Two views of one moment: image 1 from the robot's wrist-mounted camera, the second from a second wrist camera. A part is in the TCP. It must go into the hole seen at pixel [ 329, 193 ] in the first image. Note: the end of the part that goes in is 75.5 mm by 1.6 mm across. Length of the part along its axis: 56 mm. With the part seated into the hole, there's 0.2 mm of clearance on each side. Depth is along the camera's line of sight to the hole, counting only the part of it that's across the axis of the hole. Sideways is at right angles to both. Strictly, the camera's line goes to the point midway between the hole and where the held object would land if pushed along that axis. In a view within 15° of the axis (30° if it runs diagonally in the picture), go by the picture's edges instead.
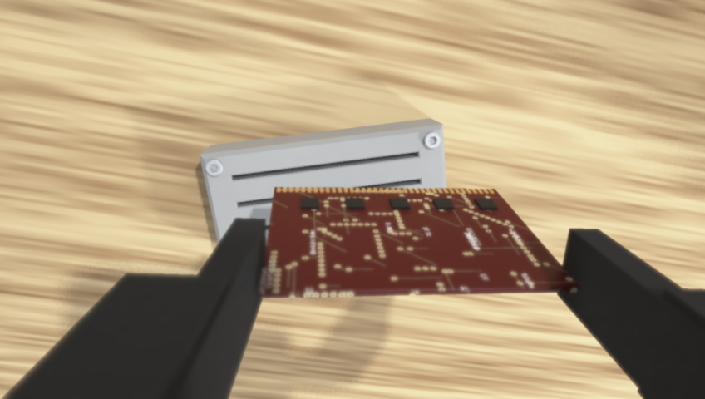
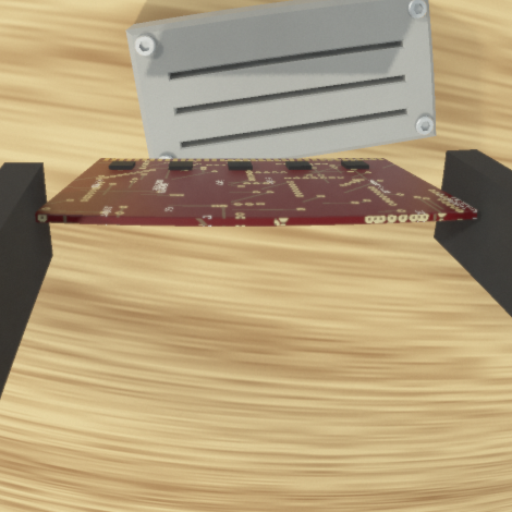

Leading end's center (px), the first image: (387, 189)
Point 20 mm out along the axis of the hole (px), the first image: (331, 207)
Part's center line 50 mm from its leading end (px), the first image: (419, 276)
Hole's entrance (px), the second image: (294, 94)
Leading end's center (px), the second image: (243, 161)
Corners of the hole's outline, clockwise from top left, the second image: (179, 108), (402, 75), (402, 81), (180, 114)
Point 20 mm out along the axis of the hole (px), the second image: (305, 109)
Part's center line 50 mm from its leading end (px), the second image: (260, 211)
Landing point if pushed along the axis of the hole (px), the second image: (236, 126)
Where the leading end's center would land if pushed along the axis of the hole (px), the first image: (375, 168)
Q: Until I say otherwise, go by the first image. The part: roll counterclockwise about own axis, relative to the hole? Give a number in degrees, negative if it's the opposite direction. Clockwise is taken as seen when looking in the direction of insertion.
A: -8
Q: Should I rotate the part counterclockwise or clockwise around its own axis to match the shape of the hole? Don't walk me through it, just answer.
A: Counterclockwise
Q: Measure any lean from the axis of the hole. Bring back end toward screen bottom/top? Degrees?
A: Toward screen top, 10°
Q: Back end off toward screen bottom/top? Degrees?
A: Toward screen bottom, 10°
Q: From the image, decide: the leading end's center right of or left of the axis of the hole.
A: Right
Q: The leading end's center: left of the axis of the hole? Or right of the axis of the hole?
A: Right
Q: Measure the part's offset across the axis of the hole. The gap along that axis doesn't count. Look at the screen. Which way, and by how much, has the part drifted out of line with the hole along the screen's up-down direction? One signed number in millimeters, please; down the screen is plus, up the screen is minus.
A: -10.0 mm
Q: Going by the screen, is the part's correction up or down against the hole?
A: The correction is down on the screen.
